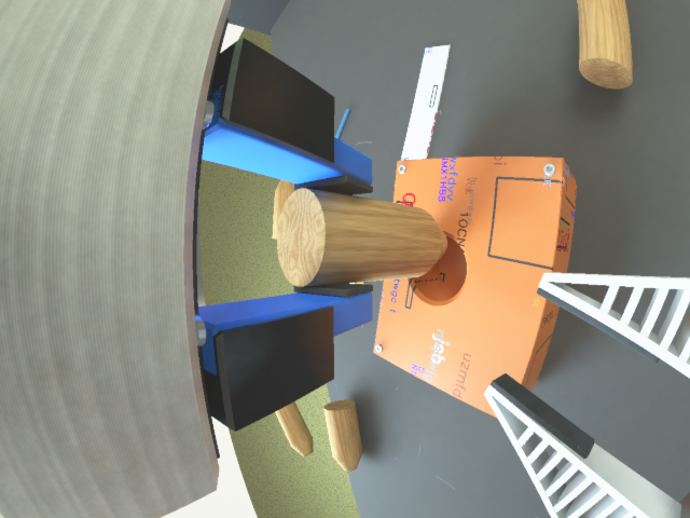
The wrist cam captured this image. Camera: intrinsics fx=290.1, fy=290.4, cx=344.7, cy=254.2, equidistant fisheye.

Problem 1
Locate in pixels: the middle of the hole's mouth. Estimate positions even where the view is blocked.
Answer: (435, 268)
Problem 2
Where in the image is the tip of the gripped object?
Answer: (434, 243)
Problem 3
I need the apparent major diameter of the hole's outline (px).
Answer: 68 px
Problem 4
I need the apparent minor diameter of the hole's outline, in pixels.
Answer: 55 px
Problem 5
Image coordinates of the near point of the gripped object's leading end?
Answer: (447, 243)
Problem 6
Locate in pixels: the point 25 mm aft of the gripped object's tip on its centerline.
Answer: (401, 241)
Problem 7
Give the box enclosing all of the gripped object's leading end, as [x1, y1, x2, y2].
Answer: [423, 228, 447, 258]
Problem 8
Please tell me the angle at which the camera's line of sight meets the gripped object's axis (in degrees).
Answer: 34°
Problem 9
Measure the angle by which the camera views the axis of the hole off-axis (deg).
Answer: 34°
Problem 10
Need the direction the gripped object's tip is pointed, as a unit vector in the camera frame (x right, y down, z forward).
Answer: [0.78, 0.00, 0.62]
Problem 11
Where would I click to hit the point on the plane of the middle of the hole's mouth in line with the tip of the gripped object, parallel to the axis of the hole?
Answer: (437, 243)
